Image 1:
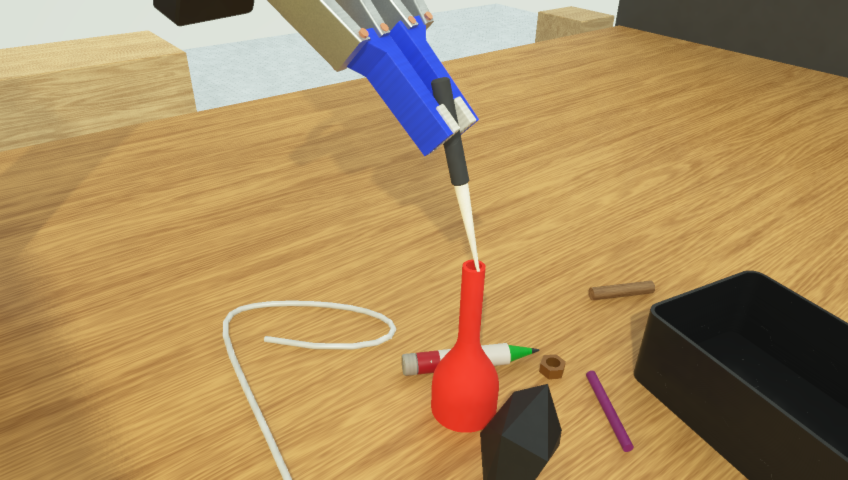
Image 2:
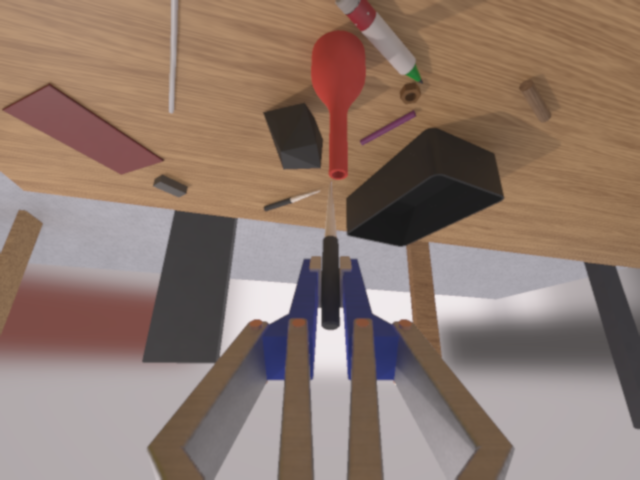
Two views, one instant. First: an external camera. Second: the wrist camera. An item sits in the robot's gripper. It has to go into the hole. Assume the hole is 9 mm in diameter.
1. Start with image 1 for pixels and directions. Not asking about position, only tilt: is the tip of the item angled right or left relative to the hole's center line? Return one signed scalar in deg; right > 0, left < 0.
14

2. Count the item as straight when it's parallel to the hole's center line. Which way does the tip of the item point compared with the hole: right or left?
Right

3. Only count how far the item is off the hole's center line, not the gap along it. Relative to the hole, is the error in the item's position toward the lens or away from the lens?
Toward the lens

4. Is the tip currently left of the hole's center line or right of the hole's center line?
Right

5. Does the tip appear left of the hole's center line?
No

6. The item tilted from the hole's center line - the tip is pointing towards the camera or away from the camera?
Towards
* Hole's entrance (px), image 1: (474, 265)
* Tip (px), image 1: (478, 271)
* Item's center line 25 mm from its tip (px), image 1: (469, 229)
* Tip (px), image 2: (330, 181)
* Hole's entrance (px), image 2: (338, 174)
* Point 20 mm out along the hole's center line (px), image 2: (338, 200)
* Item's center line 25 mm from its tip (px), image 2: (330, 207)
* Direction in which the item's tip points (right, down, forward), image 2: [0.00, -0.79, 0.62]
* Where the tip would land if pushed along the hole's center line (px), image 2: (330, 179)
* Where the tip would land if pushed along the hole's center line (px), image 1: (478, 273)

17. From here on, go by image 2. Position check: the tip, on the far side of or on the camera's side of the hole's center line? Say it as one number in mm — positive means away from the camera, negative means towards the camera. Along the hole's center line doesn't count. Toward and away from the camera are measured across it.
5.7

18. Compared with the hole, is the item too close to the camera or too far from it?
Too far

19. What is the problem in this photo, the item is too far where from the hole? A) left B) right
A

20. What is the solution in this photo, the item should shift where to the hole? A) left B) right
B
